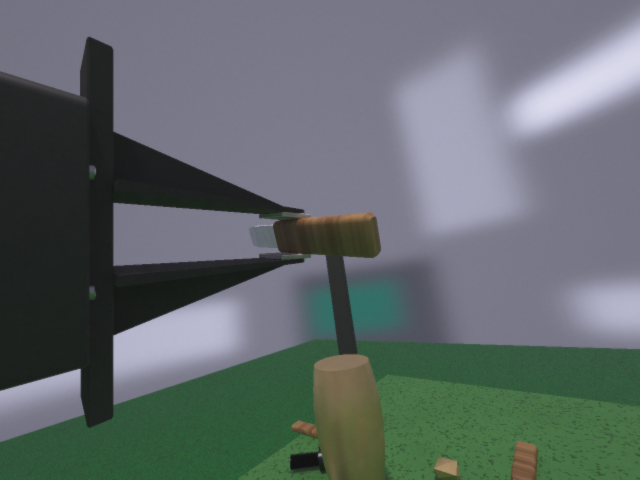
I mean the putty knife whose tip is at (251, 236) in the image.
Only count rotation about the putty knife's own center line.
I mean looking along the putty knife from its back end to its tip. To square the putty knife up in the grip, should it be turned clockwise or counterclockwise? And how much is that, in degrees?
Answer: 16° clockwise
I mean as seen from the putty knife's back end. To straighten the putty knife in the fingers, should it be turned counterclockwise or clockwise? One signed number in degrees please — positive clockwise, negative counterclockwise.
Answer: +16
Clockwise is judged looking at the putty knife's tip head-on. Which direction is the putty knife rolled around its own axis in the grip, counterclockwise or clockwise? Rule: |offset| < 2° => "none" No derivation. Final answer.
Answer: Clockwise
